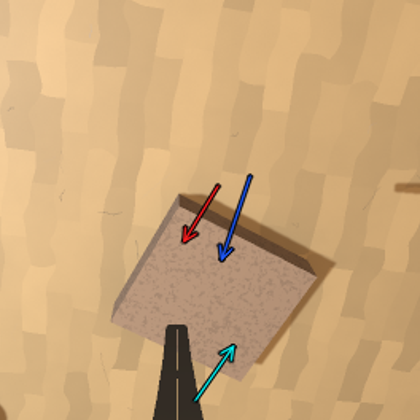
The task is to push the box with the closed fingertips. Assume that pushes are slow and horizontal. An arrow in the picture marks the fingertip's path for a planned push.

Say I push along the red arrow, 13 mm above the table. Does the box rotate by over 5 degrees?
Yes
